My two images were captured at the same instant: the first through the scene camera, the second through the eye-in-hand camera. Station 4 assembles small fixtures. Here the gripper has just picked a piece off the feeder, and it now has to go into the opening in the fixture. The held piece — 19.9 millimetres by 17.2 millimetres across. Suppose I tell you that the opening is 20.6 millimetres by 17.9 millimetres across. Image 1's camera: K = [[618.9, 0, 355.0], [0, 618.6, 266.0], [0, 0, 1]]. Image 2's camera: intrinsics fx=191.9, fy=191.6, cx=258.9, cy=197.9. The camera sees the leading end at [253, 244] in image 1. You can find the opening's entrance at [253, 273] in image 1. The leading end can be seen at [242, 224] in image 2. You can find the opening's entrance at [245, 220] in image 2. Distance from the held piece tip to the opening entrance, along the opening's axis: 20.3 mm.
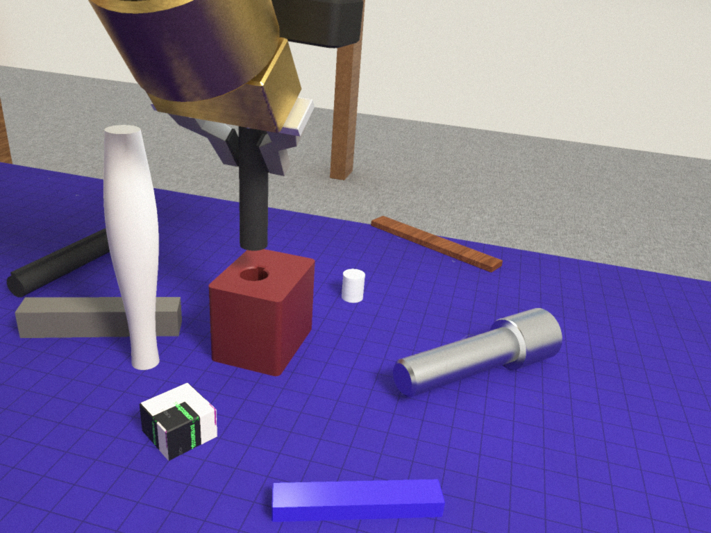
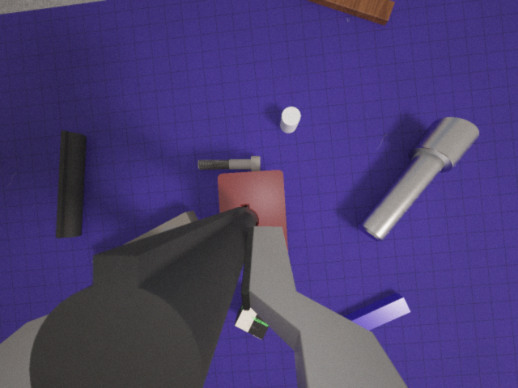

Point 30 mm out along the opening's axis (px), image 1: [253, 230]
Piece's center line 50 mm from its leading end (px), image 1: [253, 167]
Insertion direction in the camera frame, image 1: [-0.07, 0.89, 0.45]
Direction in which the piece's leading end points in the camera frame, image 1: [-0.07, 0.89, 0.45]
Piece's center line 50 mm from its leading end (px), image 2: [225, 243]
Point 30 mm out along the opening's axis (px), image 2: [240, 227]
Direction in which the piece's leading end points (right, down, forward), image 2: [0.03, 0.00, 1.00]
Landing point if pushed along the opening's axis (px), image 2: [245, 220]
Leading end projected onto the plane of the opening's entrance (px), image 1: [253, 273]

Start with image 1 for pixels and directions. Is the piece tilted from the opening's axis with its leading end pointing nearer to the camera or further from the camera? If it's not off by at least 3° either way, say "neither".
neither

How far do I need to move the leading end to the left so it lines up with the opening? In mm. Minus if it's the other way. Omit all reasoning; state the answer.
-0.1

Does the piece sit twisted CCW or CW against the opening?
It sits twisted 4° CW.
